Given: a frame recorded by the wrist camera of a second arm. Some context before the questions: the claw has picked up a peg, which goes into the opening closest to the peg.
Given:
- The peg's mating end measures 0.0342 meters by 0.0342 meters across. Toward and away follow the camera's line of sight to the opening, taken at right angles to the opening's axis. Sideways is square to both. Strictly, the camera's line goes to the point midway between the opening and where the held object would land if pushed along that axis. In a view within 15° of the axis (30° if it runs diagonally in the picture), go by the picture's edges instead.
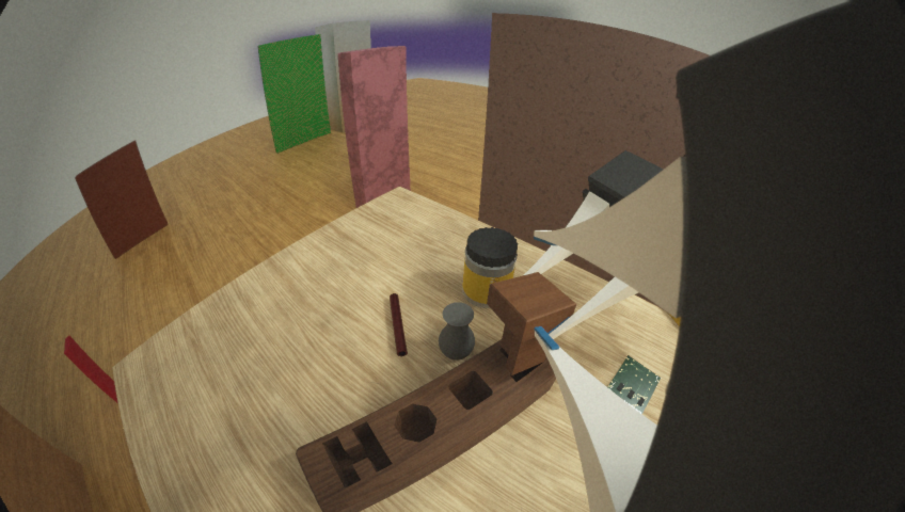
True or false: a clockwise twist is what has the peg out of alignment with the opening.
True

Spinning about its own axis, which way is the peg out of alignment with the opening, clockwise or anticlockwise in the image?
It's out clockwise.

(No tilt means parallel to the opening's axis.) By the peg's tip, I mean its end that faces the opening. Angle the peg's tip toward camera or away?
away

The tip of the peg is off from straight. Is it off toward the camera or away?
toward
